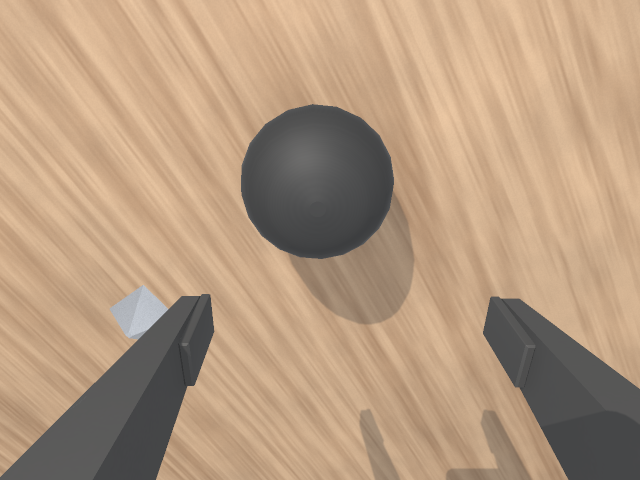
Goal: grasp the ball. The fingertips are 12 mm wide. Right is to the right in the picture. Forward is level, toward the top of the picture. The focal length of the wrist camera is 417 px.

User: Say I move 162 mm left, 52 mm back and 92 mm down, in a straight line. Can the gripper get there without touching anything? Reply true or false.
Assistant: true

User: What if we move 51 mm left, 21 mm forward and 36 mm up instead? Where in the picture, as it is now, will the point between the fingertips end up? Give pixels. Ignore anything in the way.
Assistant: (70, 330)

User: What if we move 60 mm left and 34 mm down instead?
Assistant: (167, 258)
